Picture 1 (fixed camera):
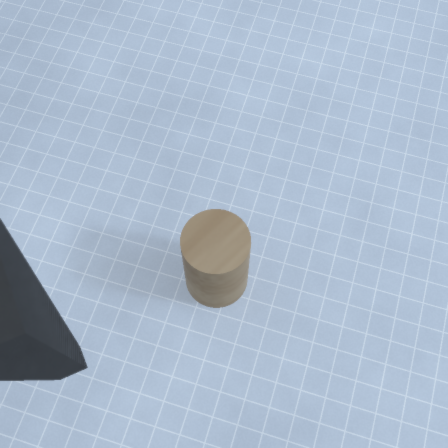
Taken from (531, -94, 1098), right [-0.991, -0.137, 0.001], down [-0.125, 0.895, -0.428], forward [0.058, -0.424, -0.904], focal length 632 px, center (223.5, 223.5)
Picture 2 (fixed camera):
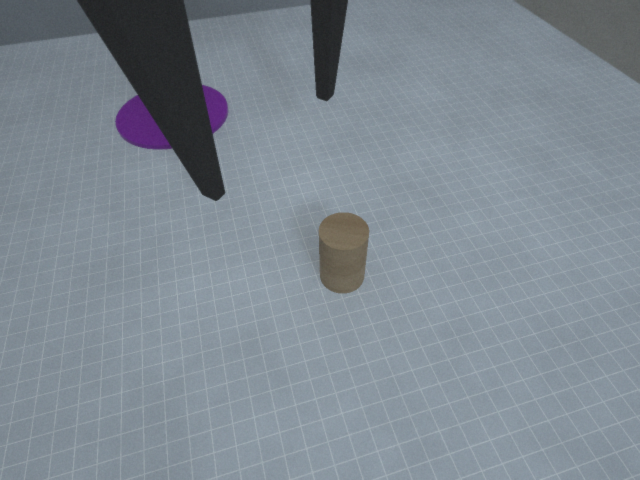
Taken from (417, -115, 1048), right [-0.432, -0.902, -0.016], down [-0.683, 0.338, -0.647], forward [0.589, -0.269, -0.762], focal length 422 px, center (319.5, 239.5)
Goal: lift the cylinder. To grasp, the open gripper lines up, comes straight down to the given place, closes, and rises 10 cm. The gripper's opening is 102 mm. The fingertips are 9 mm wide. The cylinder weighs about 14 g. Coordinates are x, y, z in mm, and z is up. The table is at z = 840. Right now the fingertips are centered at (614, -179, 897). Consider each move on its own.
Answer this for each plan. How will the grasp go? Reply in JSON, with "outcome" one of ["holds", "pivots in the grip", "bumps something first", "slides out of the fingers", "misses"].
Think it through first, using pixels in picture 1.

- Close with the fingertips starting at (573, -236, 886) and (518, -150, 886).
Open fingertips: (168, 120) and (282, 348)
Their height above the table: 46 mm
Way in: clear.
Between the pads: nothing. They close 5 mm short of it.
Answer: {"outcome": "misses"}

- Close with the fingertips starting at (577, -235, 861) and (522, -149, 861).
Open fingertips: (163, 153) and (266, 365)
Their height above the table: 21 mm
Way in: clear.
The fingers overlap it by 20 mm from their tips.
Width at the pads: 26 mm
Once gripped, the pads press on it head-on.
Weight: about 14 g
Center of mass: (216, 260), 0 mm horizontally from the middle of where it's gripped
The pads can hold that.
Answer: {"outcome": "holds"}

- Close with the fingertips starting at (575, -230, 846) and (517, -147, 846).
Open fingertips: (168, 180) and (275, 381)
Their height above the table: 6 mm
Way in: clear.
The fingers overlap it by 35 mm from their tips.
Width at the pads: 26 mm
Once gripped, the pads press on it head-on.
Weight: about 14 g
Center of mass: (216, 260), 1 mm horizontally from the middle of where it's gripped
The pads can hold that.
Answer: {"outcome": "holds"}

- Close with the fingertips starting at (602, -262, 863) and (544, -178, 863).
Open fingertips: (119, 93) and (218, 283)
Their height above the table: 23 mm
Way in: a finger hits the cylinder at (230, 271).
Answer: {"outcome": "bumps something first"}

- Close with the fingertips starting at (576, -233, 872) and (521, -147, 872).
Open fingertips: (162, 143) and (269, 363)
Their height above the table: 32 mm
Way in: clear.
The fingers overlap it by 9 mm from their tips.
Width at the pads: 26 mm
Once gripped, the pads press on it head-on.
Weight: about 14 g
Center of mass: (216, 260), 1 mm horizontally from the middle of where it's gripped
The pads can hold that.
Answer: {"outcome": "holds"}
